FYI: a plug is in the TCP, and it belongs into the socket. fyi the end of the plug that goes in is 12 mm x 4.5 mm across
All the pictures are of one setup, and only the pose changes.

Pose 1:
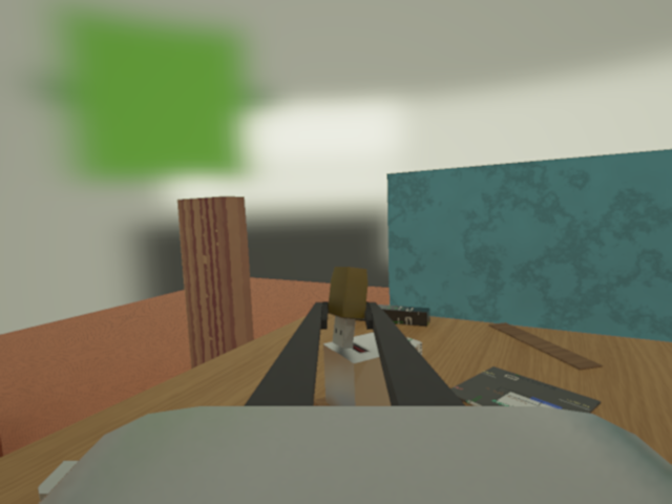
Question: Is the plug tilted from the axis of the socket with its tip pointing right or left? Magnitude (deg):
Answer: Left, 8 deg
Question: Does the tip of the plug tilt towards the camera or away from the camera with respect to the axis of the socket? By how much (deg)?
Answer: Towards, 11 deg

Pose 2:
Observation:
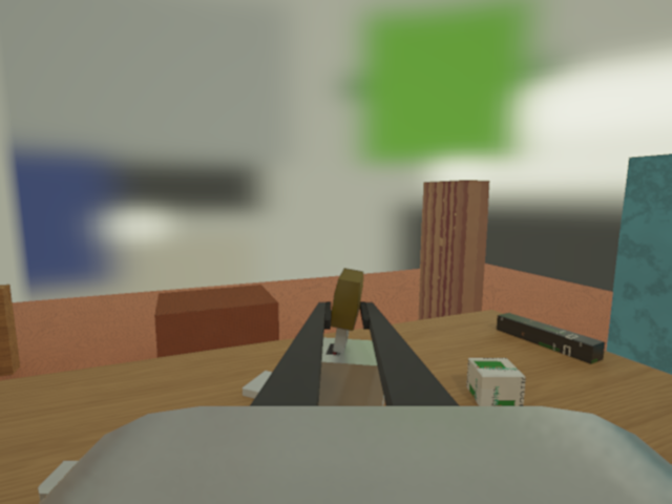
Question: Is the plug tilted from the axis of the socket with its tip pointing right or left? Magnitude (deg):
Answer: Left, 7 deg
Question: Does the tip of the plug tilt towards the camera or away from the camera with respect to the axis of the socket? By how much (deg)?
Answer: Away, 7 deg

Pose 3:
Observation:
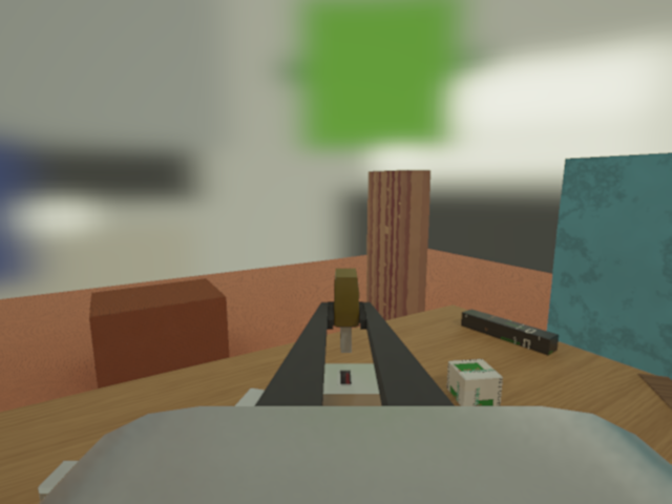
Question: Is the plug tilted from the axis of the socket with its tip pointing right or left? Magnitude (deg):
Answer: 0 deg
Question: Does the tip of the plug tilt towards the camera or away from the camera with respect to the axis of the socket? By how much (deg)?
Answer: 0 deg

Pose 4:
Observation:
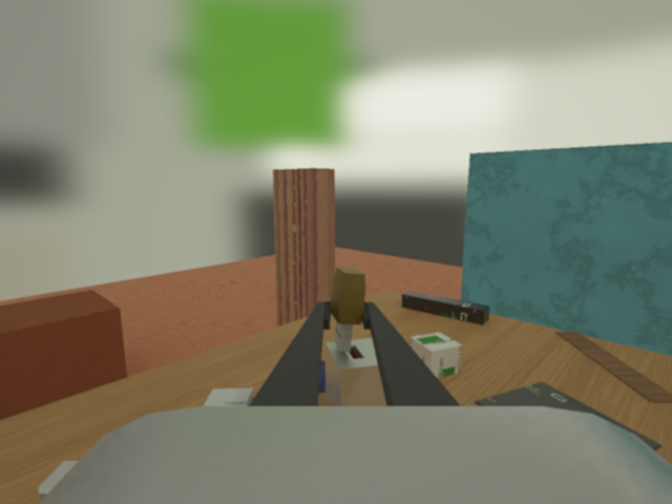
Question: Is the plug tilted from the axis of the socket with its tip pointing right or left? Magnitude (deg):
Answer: Left, 6 deg
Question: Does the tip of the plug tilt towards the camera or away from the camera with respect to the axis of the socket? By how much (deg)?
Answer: Towards, 6 deg

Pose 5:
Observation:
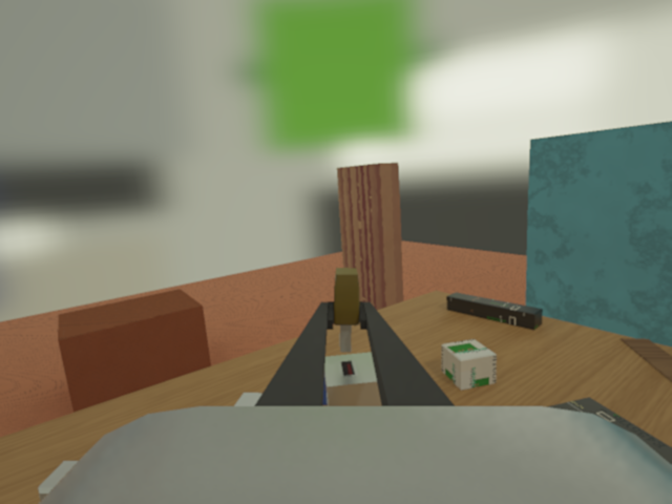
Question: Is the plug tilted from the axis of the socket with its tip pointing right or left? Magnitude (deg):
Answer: Left, 5 deg
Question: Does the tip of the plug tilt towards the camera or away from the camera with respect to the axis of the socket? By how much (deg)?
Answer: Towards, 4 deg

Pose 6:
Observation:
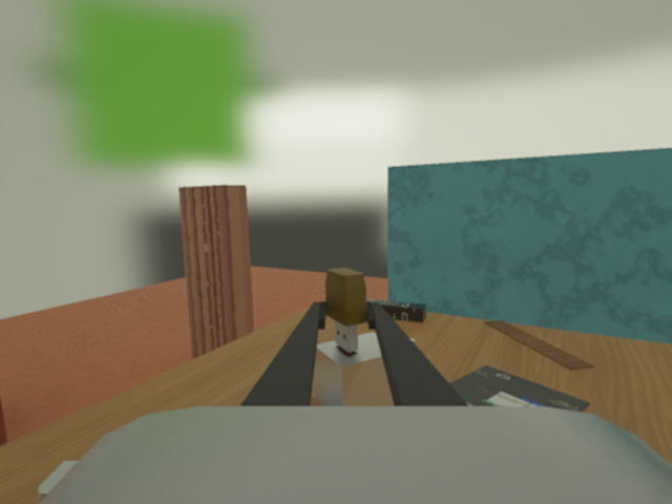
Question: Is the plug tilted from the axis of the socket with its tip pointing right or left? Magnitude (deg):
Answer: 0 deg
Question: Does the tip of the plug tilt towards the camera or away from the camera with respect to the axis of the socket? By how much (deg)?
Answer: 0 deg

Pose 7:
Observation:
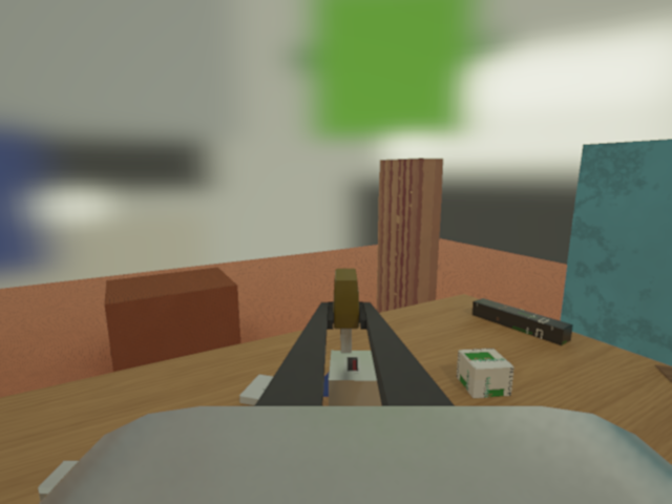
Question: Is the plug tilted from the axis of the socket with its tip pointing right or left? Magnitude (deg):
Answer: 0 deg
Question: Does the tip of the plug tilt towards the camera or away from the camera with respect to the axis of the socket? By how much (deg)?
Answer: Away, 2 deg

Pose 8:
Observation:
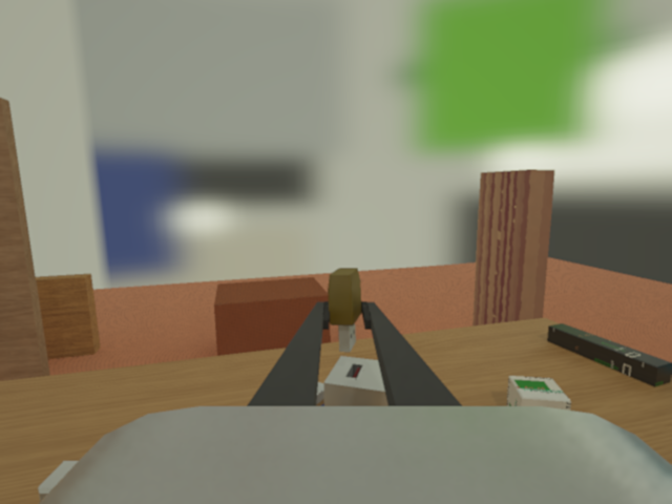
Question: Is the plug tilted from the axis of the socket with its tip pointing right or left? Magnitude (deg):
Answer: Right, 2 deg
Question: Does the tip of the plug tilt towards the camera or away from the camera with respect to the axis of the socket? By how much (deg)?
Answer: Towards, 2 deg
